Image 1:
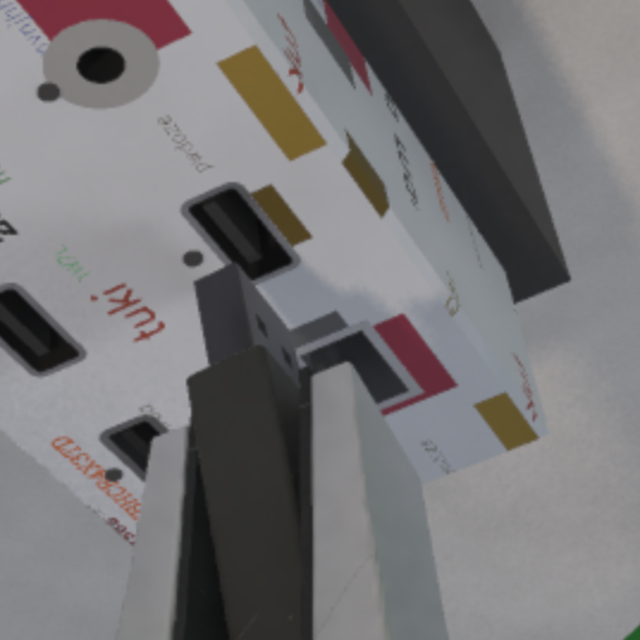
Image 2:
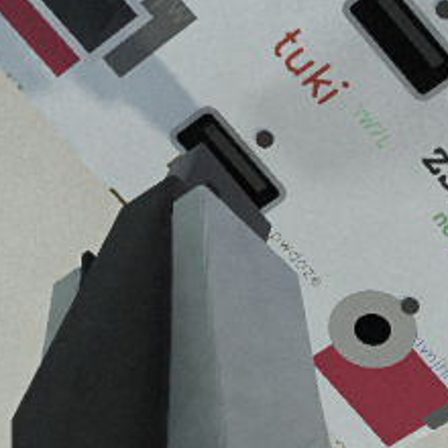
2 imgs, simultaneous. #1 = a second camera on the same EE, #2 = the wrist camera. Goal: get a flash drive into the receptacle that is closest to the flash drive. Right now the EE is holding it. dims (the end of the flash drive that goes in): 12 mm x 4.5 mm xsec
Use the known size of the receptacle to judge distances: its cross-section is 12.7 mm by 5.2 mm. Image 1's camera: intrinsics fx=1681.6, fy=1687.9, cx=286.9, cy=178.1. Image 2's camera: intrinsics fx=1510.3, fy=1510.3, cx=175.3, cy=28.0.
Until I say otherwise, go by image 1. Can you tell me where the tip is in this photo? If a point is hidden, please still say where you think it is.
(243, 306)
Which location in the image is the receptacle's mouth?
(241, 235)
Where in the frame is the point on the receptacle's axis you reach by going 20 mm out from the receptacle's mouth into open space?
(263, 399)
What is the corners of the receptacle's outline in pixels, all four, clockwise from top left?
(185, 207), (234, 185), (295, 262), (248, 282)
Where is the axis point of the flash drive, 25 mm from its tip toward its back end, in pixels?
(289, 527)
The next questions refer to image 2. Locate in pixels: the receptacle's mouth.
(228, 165)
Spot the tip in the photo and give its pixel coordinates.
(222, 194)
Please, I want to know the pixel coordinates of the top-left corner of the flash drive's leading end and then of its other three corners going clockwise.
(171, 162), (203, 141), (273, 225), (241, 245)
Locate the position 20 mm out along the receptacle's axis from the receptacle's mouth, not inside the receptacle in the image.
(201, 250)
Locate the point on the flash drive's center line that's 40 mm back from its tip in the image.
(131, 422)
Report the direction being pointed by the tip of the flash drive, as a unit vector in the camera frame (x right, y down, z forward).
[0.22, -0.37, 0.90]
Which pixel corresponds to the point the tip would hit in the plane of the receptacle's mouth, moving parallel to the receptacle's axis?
(232, 160)
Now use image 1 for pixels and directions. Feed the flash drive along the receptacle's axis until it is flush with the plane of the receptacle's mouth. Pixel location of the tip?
(234, 239)
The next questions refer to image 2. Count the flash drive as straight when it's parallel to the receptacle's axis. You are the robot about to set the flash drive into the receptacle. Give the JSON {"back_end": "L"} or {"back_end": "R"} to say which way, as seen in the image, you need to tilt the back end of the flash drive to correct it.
{"back_end": "R"}
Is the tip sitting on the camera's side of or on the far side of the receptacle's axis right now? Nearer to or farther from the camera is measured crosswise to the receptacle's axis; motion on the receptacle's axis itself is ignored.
Camera's side
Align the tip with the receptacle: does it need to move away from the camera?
Yes
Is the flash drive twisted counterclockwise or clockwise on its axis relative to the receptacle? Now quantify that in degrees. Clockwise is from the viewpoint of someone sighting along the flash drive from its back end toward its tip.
Clockwise, 2°
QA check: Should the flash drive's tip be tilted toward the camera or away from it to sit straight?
The tip should be tilted 3° away from the camera.
